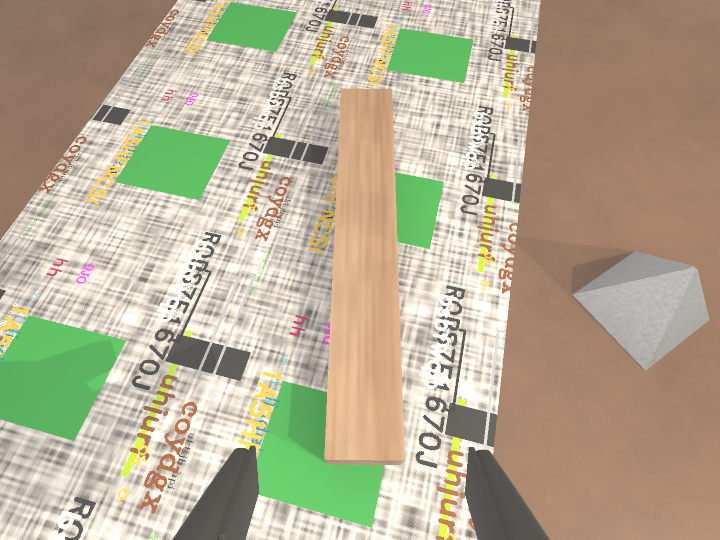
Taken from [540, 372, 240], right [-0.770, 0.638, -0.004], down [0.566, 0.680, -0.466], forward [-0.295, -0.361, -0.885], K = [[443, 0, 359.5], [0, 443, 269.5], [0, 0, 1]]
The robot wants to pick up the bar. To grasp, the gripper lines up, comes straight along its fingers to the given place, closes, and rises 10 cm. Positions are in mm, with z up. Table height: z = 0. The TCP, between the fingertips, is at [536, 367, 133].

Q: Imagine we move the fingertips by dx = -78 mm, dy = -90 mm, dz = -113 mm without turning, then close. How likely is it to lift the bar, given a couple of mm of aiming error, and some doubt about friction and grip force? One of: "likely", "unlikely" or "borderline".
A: likely

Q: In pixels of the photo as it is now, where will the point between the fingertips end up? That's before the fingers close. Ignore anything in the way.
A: [365, 255]

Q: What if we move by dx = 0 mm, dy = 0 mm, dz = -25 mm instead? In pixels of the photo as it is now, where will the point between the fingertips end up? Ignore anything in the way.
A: [362, 476]

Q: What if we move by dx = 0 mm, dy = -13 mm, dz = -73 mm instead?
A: [340, 454]

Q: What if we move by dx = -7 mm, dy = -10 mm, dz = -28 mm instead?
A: [356, 429]

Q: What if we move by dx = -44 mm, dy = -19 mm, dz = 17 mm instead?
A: [457, 263]
